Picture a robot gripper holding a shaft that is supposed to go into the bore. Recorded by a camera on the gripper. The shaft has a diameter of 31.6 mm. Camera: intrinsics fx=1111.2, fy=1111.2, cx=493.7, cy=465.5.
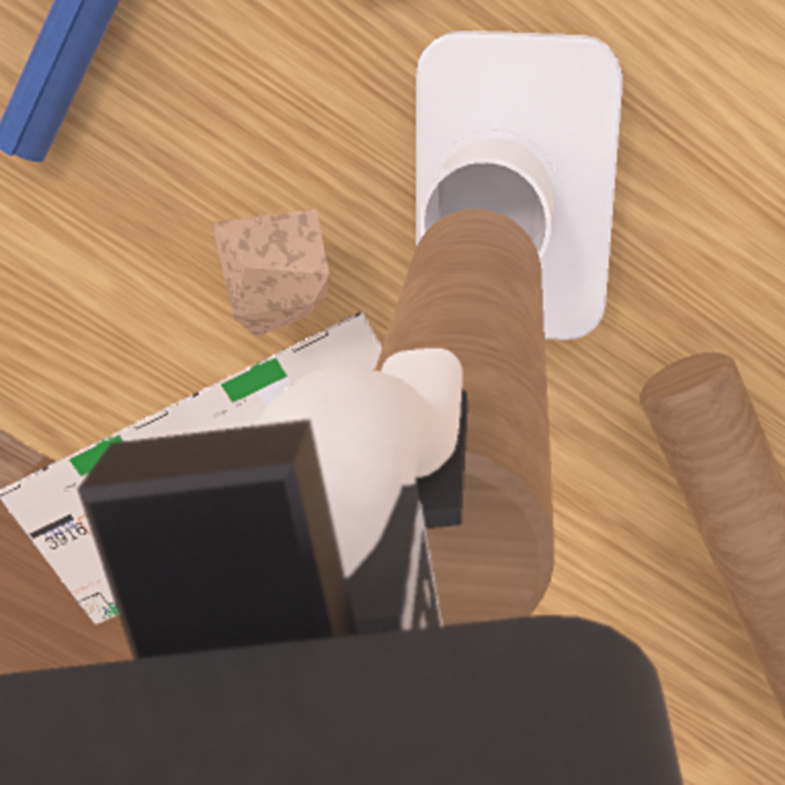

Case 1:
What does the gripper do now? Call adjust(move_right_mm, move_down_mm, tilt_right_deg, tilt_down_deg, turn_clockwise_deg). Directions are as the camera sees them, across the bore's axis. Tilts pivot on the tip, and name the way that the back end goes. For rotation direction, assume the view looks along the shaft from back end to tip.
adjust(-0.4, -4.7, -3, -1, 0)
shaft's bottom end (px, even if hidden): [476, 271]
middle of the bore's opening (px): [484, 224]
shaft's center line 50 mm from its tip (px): [466, 341]
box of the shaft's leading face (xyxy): [420, 215, 533, 325]
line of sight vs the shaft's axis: 16°
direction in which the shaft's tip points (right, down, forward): [0.03, -0.44, 0.90]

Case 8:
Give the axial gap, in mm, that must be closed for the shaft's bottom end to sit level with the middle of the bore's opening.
Hard to tell from nearly end-on: roughly 18 to 50 mm. A look from the side would help.
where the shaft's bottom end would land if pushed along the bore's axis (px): [486, 242]
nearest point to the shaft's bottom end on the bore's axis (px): [474, 252]
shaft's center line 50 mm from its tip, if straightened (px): [454, 337]
